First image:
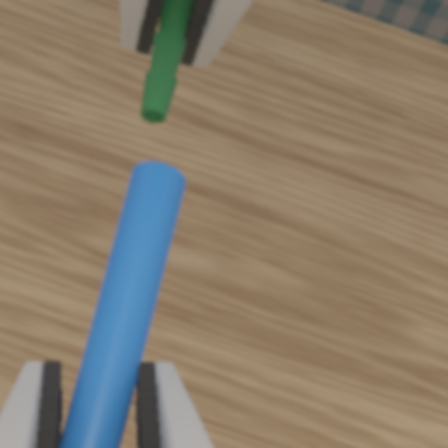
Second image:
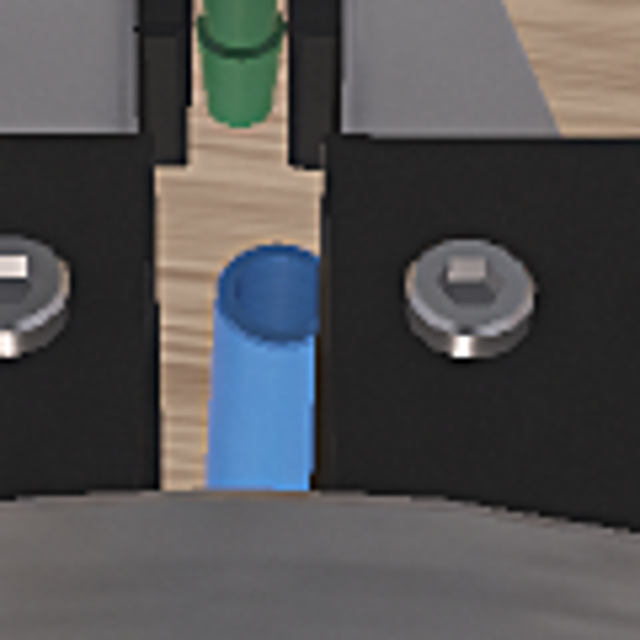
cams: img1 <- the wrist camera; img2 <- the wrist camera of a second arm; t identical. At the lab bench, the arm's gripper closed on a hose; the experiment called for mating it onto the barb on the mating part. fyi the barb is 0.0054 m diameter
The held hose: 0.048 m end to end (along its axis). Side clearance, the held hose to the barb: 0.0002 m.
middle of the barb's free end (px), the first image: [153, 116]
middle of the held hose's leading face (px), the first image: [159, 175]
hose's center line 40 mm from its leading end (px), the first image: [94, 427]
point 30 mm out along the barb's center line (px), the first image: [114, 291]
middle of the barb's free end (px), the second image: [239, 102]
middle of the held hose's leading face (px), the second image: [280, 292]
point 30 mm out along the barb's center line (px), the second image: [238, 381]
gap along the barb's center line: 12.4 mm
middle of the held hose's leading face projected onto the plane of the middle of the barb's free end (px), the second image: [283, 168]
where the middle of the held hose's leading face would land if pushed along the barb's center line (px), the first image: [175, 103]
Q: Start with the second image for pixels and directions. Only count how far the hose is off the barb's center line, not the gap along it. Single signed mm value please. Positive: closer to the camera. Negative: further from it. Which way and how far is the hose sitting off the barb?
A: 5.3
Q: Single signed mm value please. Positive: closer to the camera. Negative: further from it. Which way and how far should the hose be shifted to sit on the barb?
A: -5.3
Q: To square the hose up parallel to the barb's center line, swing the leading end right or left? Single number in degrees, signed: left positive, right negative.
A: 2
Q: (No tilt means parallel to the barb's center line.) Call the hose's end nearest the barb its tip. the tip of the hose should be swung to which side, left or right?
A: left
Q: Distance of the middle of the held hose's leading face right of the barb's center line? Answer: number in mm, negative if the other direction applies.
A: 2.7
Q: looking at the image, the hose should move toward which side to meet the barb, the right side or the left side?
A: the left side
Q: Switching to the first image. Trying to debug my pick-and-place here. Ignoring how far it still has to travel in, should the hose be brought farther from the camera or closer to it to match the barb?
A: Farther
